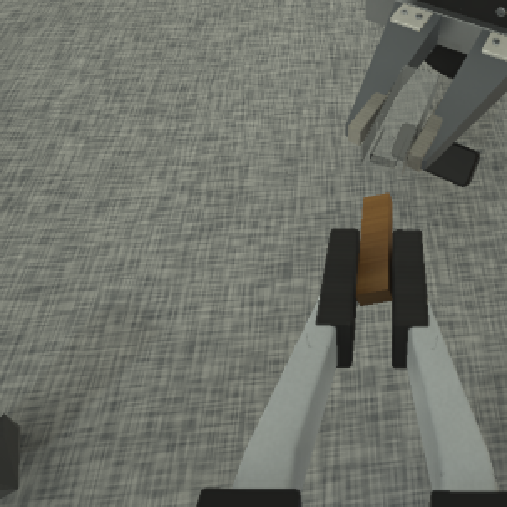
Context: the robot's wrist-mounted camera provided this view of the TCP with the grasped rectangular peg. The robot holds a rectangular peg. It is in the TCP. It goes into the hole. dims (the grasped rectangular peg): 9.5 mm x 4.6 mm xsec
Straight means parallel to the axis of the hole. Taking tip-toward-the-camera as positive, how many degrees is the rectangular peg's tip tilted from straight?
-19 degrees
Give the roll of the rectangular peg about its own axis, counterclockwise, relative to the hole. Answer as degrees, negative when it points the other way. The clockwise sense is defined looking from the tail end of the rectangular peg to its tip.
20
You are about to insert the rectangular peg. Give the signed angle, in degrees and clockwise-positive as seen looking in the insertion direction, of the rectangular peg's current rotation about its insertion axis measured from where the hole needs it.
-20°
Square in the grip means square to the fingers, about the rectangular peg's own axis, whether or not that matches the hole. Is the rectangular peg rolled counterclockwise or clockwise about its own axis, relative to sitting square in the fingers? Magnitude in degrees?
counterclockwise, 16 deg
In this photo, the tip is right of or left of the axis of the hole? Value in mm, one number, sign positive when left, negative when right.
-4
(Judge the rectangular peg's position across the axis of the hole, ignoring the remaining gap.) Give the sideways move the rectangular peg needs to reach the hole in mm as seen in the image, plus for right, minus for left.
-4 mm
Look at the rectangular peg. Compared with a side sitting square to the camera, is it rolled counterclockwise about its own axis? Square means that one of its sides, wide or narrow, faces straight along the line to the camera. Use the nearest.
yes
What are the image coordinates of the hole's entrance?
(382, 161)
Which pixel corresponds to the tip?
(377, 200)
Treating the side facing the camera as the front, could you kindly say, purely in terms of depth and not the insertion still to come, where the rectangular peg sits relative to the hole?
Behind it
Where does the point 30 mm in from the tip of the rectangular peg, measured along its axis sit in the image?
(375, 270)
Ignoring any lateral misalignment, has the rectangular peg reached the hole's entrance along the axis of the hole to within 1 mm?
no
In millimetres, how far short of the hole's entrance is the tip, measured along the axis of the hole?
14 mm
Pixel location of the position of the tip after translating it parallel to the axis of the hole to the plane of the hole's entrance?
(391, 169)
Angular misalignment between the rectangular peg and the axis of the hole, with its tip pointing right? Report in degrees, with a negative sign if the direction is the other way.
-14
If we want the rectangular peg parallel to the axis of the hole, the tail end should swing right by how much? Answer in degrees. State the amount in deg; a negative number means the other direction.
-14
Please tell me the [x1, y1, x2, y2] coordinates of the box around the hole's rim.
[369, 153, 395, 169]
